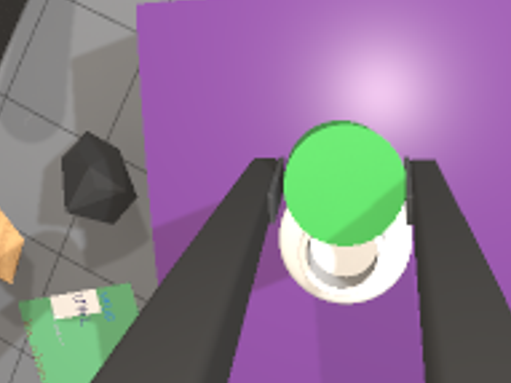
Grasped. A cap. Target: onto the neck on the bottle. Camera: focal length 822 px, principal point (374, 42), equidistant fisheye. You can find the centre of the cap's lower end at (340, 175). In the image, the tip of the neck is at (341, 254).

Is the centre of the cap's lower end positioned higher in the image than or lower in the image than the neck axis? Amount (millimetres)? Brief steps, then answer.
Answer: Leading end at (340, 175), neck at (341, 254)
Gap along the axis ≈ 5.1 mm
Pushed straight on, it lands at (341, 172)
Its miss has a component of 81.5 px toward the top of the picture
Scale that way ≈ 4.63 px/mm
Offset = 81.5 / 4.63 = 17.6 mm
So: 17.6 mm higher
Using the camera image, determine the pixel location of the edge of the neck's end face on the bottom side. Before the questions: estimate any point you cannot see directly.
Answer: (342, 296)
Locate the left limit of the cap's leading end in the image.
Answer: (285, 175)
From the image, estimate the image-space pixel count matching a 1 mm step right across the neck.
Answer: 4.7
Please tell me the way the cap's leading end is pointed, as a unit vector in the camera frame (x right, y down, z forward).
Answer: [-0.09, 0.05, 0.99]
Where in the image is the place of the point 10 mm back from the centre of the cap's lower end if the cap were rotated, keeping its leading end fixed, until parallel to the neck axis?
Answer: (338, 180)
